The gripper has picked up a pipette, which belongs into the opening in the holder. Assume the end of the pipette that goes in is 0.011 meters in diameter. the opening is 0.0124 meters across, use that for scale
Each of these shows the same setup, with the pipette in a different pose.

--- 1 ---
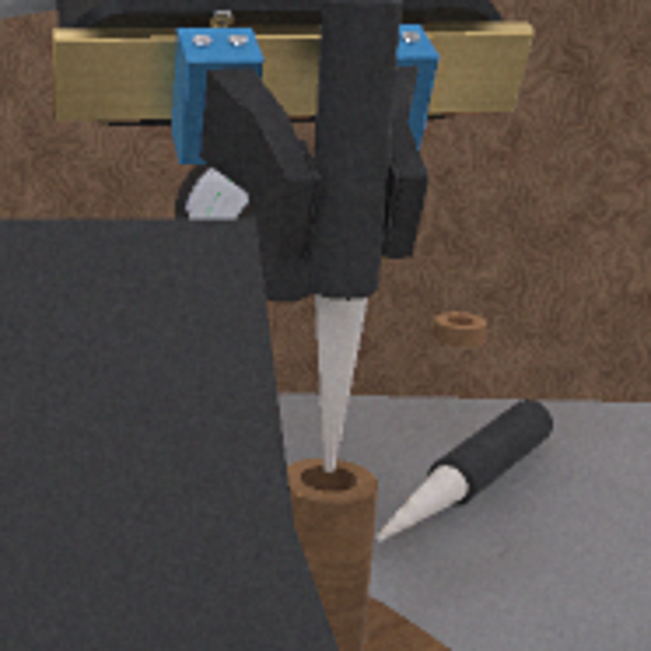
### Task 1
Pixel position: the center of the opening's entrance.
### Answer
(328, 478)
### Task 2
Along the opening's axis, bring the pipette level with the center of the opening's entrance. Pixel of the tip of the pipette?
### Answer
(328, 478)
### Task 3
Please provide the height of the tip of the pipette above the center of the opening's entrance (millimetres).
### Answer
2

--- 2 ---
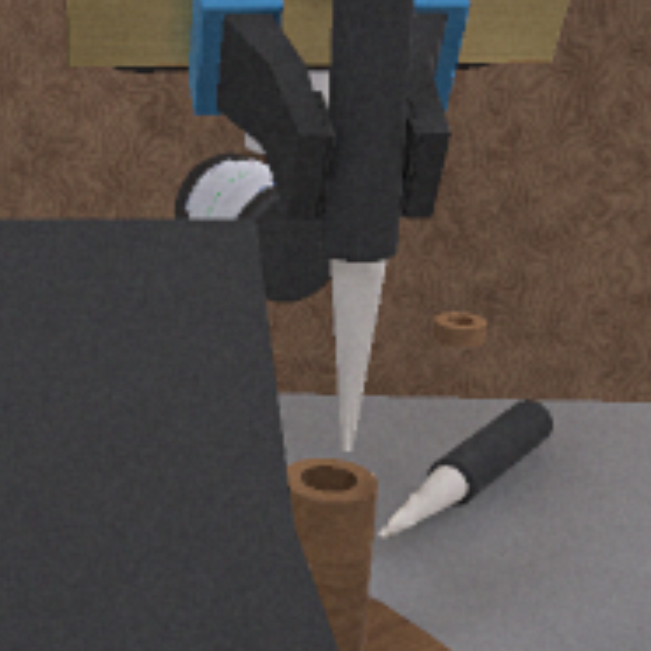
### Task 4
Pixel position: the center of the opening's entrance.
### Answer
(328, 478)
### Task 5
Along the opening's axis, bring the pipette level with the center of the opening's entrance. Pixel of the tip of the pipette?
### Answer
(343, 504)
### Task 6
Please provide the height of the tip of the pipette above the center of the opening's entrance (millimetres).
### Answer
13
